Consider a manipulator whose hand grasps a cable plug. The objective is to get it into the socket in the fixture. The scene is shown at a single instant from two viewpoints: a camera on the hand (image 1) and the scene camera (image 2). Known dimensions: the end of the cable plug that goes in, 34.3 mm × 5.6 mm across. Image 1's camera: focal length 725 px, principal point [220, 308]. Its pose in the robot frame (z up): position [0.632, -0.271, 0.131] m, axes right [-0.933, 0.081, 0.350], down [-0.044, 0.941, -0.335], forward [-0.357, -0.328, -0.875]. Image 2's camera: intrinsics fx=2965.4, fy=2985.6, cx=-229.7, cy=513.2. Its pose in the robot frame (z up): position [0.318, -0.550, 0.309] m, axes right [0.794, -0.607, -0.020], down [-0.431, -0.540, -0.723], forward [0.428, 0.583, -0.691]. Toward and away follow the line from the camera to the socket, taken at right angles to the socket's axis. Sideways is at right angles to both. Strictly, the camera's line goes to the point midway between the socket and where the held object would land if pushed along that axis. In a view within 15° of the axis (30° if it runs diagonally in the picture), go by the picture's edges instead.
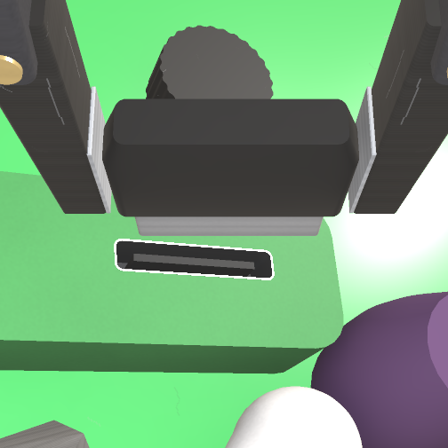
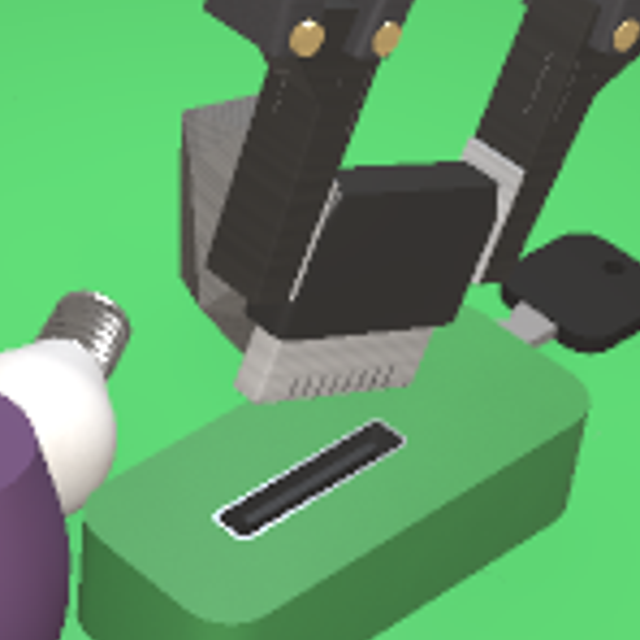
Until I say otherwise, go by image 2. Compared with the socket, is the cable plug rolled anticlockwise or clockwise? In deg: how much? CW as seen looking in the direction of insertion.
5° clockwise
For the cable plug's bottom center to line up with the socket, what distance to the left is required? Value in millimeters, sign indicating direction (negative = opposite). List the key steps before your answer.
Bottom at [323, 386], socket at [311, 478]
Gap along the axis ≈ 18.6 mm
Pushed straight in, it lands at [310, 477]
Its miss has a component of 1.5 px to the left
Scale that way ≈ 6.61 px/mm
Offset = 1.5 / 6.61 = 0.2 mm
Final answer: -0.2
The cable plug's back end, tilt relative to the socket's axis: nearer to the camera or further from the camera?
Further
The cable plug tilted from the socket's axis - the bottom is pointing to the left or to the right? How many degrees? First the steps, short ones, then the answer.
Bottom at [323, 386]
30 mm back along its center line: [394, 207]
If it were straight, that would be at [346, 226]
The difference has a component of 45.7 px to the right
At about 7.09 px/mm, that's 45.7 / 7.09 = 6.4 mm
Its back end leans asin(6.4 / 30) = 12° that way, so its bottom points to the left
Final answer: 12° left
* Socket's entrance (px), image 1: [197, 260]
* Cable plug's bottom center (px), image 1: [228, 223]
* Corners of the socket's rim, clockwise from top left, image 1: [116, 240], [269, 252], [272, 278], [117, 268]
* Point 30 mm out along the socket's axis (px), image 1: [251, 193]
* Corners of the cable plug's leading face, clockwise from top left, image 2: [230, 385], [387, 367], [412, 386], [255, 405]
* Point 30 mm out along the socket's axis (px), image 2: [333, 328]
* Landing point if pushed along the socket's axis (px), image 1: [197, 261]
